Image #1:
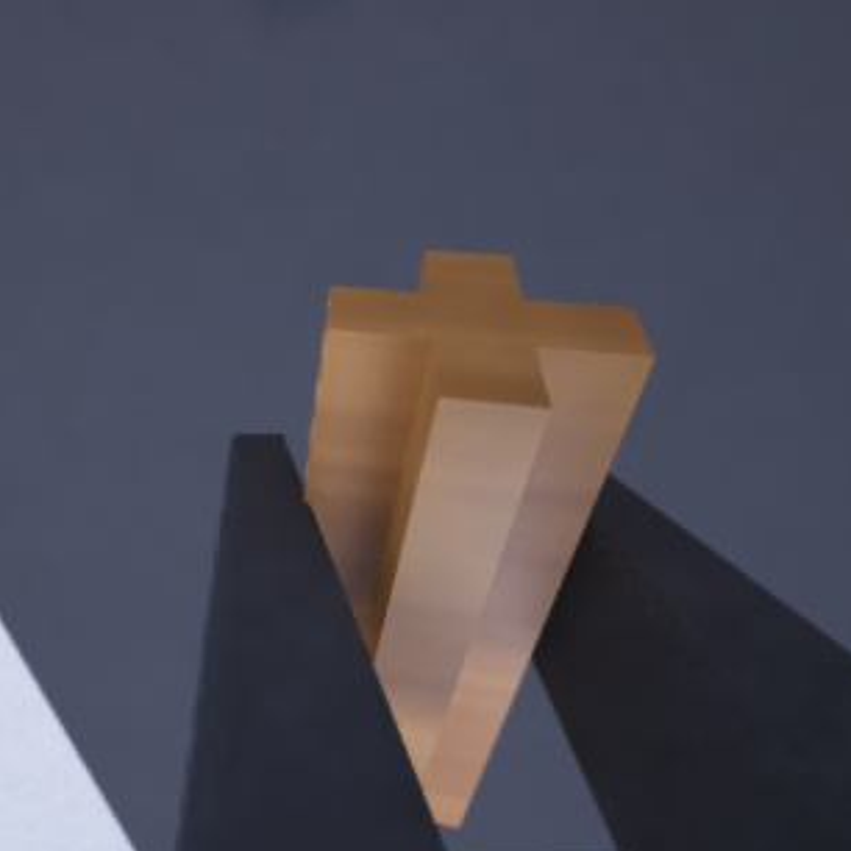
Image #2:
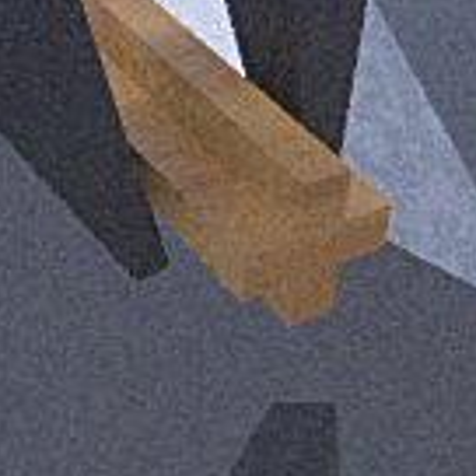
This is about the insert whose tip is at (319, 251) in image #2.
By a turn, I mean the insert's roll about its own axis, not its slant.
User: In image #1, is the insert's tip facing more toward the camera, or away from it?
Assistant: toward

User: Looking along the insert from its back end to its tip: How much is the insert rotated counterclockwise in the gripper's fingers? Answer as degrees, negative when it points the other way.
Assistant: +16

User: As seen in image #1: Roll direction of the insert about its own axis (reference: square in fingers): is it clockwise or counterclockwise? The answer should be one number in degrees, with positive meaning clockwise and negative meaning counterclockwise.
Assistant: +16

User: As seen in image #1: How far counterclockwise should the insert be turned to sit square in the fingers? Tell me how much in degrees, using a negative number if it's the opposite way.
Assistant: +16

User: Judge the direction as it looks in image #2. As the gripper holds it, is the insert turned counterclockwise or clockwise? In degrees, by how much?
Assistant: 16° clockwise
